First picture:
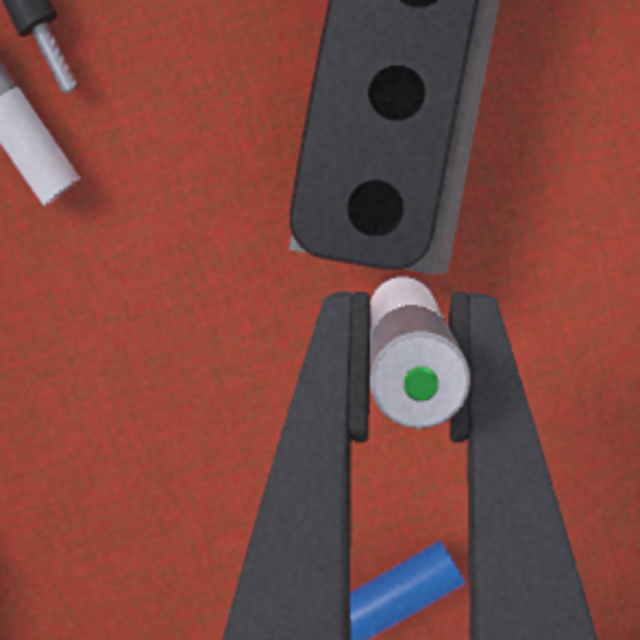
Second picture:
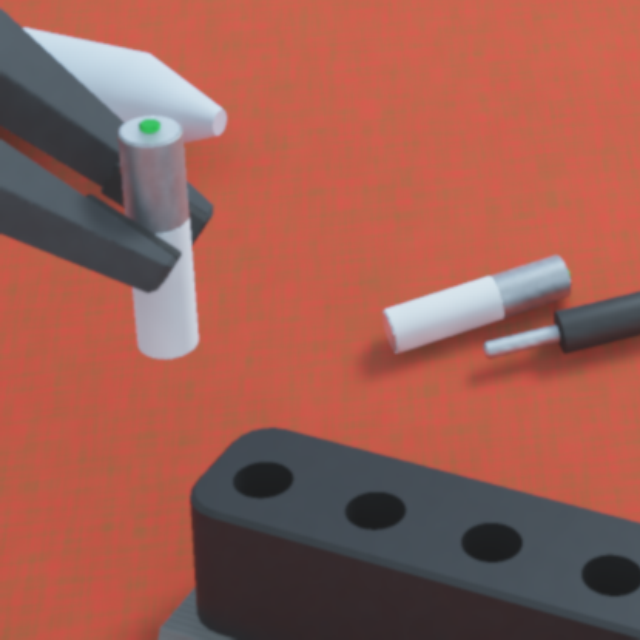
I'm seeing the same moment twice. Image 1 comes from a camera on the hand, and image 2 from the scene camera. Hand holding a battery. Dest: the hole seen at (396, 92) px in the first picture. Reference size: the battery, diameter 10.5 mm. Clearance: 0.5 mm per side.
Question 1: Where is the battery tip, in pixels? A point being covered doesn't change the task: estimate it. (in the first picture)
(402, 309)
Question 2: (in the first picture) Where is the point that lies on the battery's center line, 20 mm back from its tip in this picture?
(408, 335)
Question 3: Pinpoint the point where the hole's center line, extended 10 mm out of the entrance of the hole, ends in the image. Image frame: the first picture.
(395, 87)
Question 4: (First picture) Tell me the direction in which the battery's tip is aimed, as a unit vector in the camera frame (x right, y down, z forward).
[-0.11, -0.21, 0.97]
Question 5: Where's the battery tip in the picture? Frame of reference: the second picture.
(168, 342)
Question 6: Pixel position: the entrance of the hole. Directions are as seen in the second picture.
(375, 510)
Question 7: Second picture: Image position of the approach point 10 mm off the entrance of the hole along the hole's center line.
(375, 467)
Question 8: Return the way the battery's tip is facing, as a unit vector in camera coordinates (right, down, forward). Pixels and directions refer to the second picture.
[-0.07, 0.86, 0.51]
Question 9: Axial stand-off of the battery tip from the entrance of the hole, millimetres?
32.4 mm
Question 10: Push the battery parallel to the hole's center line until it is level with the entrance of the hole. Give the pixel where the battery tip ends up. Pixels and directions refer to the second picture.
(177, 487)
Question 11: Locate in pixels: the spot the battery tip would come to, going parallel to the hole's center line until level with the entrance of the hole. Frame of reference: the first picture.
(404, 281)
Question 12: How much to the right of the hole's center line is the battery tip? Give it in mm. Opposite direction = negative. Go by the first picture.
1.3
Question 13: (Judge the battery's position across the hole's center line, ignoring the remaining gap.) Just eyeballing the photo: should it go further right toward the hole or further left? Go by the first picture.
It should go further left.
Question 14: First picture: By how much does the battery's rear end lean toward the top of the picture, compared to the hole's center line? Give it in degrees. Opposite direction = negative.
0
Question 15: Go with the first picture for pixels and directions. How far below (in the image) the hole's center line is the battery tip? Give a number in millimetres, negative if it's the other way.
37.9
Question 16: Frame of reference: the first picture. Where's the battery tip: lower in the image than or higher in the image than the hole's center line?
lower
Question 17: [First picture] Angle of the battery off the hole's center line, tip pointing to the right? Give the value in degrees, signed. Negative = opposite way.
-3
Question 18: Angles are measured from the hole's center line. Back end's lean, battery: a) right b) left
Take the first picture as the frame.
a
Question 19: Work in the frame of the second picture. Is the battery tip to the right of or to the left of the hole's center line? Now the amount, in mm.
left, 36.3 mm
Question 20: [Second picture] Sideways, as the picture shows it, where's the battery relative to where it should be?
Too far left
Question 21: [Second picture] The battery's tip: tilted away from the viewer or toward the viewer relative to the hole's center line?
away
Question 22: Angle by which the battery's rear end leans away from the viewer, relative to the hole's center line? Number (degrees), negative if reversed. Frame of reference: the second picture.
-3
